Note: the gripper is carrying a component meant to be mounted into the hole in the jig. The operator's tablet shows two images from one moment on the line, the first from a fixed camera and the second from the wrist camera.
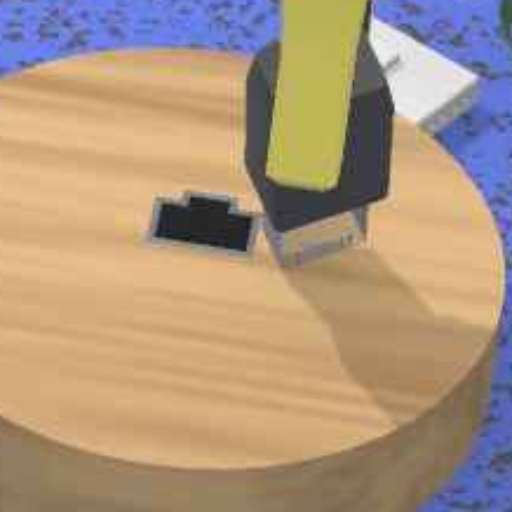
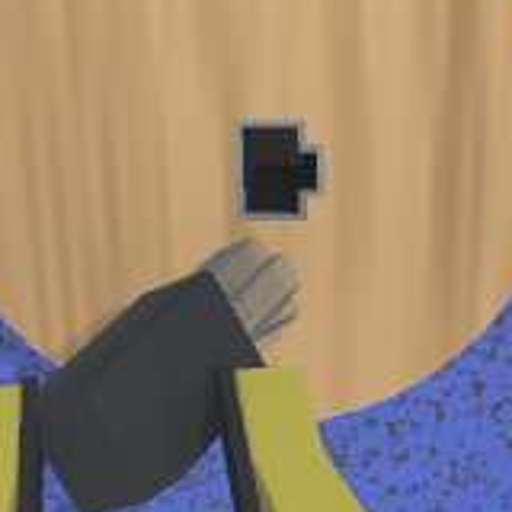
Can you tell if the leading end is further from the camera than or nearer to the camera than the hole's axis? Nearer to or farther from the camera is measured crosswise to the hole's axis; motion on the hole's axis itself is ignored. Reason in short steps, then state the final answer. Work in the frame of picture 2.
Picture 2: leading end at (259, 280), hole at (271, 170)
Picture 1: leading end at (314, 236), hole at (203, 227)
Let g be the gap along the axis, d the offset away from picture 2's camera, and s the offset to the right in picture 2
s ≈ 0.8 mm
In picture 2 it looks 14.2 mm out along the axis: 0.42 g + 0.91 d = 14.2
In picture 1 it looks 0.3 mm out along the axis: 0.75 g - 0.17 d + 0.64 s = 0.3
Solving: g = 2.9 mm, d = 14.2 mm
Answer: Further
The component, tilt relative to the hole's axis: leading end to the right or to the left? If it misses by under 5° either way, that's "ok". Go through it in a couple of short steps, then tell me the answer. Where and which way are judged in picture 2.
Leading end at (259, 280)
30 mm back along its center line: (145, 397)
If it were straight, that would be at (238, 411)
The difference has a component of 94.5 px to the left
At about 9.12 px/mm, that's 94.5 / 9.12 = 10.4 mm
Its back end leans asin(10.4 / 30) = 20° that way, so its leading end points to the right
Answer: Right
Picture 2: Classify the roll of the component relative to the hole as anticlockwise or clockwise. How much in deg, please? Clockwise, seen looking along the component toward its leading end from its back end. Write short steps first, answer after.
Across its leading end, its midline runs from (237, 242) to (281, 319)
Matched to the hole, that would run from (258, 240) to (260, 320)
So it's rolled about 30° anticlockwise
Answer: 30° anticlockwise
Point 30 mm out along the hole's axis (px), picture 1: (220, 49)
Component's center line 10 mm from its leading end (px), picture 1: (315, 198)
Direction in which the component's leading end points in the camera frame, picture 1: [0.12, 0.53, 0.84]
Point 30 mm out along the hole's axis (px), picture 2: (251, 286)
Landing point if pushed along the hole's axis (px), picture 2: (261, 270)
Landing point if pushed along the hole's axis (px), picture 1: (312, 252)
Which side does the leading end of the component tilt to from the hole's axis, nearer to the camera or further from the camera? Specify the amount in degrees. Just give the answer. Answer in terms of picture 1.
20° further
